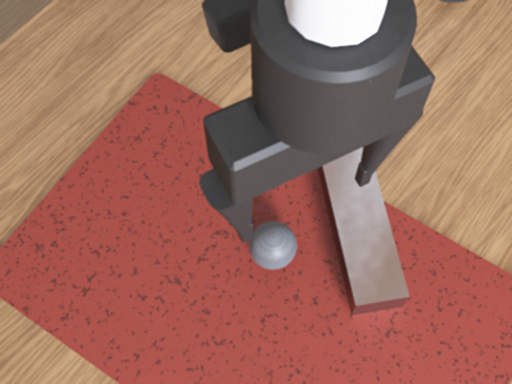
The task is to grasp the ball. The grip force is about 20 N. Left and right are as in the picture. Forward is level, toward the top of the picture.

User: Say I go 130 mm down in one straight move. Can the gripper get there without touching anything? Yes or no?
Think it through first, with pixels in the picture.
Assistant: Path of the gripper's tip: (304, 207) to (295, 270)
Height above the table: 147 mm to 17 mm
After 118 mm, a finger hits the solid steel bar at (348, 244).
Answer: No
